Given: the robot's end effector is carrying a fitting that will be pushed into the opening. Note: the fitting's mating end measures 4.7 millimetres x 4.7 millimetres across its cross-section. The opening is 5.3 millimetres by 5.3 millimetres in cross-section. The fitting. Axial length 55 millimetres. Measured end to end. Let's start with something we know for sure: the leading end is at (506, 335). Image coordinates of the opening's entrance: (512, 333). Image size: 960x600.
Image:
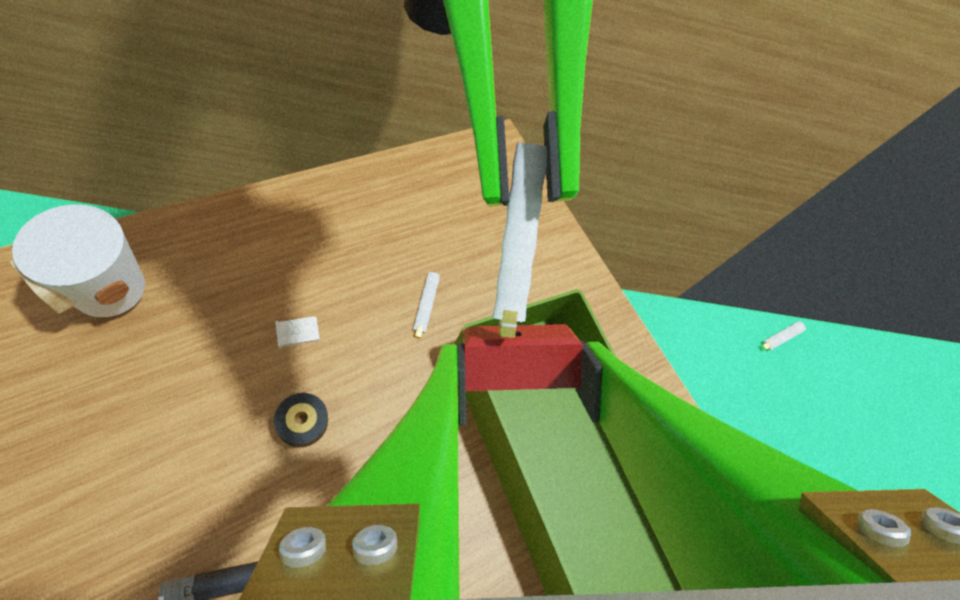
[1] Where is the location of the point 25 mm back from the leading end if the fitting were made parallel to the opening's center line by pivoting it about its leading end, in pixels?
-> (507, 251)
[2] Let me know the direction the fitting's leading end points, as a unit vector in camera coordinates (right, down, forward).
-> [-0.13, 0.98, 0.16]
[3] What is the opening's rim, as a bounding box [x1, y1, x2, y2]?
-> [503, 331, 522, 336]
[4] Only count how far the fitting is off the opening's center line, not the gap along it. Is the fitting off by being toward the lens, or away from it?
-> Toward the lens, 9.8 mm.
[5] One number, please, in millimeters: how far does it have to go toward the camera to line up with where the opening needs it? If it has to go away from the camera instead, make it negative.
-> -9.8 mm
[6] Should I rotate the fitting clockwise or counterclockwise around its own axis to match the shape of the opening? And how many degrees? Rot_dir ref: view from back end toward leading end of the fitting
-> Unclear from this view: probably between 6° clockwise and 24° counterclockwise. I'd look again from closer, or from another side.
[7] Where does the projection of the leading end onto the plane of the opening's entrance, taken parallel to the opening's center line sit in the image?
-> (506, 343)
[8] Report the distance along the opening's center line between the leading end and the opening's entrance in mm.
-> 2.6 mm
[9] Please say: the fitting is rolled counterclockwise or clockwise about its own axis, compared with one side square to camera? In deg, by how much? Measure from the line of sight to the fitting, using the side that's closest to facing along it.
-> Hard to tell from this view: somewhere between 1° counterclockwise and 31° counterclockwise. I'd look again from closer, or from another side.
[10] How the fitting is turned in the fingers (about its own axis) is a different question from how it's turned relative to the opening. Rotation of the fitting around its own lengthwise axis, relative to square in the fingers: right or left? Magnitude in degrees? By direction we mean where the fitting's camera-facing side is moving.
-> Hard to tell from this view: somewhere between 4° left and 26° right. A closer look or another angle would help.
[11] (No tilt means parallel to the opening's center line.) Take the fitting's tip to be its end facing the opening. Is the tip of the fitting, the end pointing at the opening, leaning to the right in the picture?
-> No
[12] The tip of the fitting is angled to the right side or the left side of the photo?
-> It is angled to the left side.
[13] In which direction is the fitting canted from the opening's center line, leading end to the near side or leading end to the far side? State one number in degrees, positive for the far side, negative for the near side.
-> -4
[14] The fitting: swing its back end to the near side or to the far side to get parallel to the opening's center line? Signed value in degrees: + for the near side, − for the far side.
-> 4
